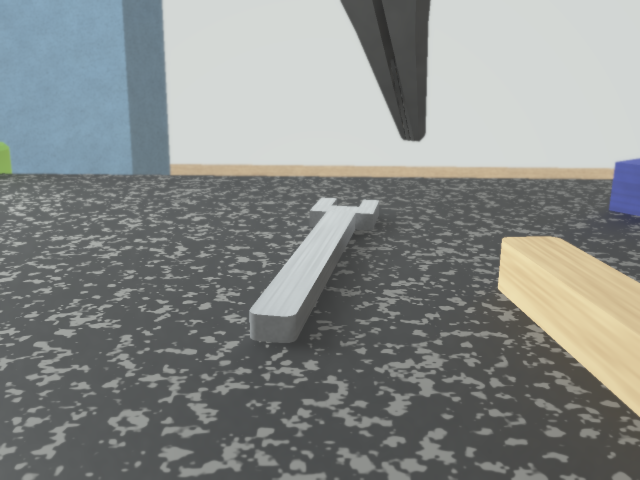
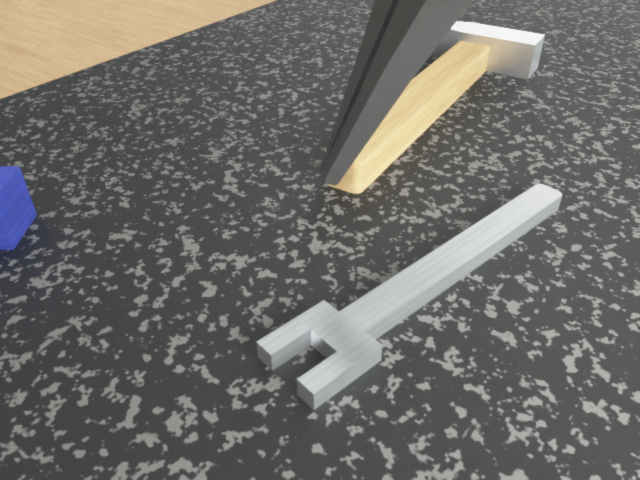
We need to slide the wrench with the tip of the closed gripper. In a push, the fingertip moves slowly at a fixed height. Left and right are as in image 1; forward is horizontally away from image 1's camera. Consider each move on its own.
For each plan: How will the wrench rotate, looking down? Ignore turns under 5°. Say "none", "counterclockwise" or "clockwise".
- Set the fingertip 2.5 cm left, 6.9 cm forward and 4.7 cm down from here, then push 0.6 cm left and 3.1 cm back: none
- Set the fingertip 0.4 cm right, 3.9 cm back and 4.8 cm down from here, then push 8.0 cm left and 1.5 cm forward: clockwise
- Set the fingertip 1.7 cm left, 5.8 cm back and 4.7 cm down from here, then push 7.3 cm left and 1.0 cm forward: clockwise
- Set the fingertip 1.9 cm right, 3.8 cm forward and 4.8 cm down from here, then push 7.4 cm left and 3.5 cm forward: counterclockwise
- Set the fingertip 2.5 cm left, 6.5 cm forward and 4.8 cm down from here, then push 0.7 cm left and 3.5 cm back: none
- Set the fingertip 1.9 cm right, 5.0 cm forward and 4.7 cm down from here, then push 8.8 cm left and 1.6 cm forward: counterclockwise
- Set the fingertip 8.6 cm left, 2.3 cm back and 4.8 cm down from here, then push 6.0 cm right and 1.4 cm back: counterclockwise
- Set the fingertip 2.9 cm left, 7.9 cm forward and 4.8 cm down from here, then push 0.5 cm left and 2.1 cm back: none
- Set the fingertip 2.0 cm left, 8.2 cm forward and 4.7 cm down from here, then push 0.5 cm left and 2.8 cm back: none
